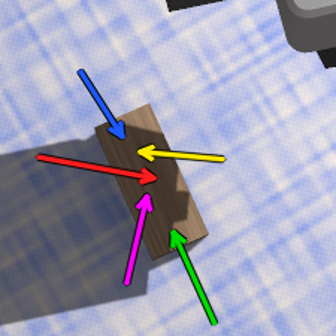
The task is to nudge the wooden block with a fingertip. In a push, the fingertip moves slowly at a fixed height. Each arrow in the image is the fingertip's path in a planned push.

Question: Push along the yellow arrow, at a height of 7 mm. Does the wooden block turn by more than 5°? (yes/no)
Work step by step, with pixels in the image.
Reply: The push goes from (222, 159) to (140, 151).
In the image, it goes mostly left.
The center of mass is at (151, 182).
The push's line passes above the center of mass.
Pushing left, above the center of mass, turns it counterclockwise.
Answer: yes
